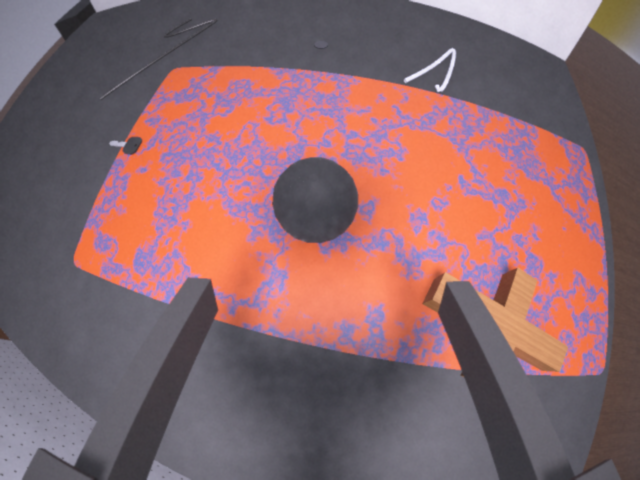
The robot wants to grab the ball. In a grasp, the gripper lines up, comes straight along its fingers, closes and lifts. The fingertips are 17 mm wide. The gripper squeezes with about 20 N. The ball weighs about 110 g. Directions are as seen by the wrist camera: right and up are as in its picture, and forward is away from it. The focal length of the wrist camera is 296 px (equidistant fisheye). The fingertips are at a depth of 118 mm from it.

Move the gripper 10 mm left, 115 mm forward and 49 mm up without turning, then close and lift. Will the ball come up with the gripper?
Yes

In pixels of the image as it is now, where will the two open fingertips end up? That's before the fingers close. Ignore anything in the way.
(252, 207) and (371, 207)

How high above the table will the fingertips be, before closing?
39 mm
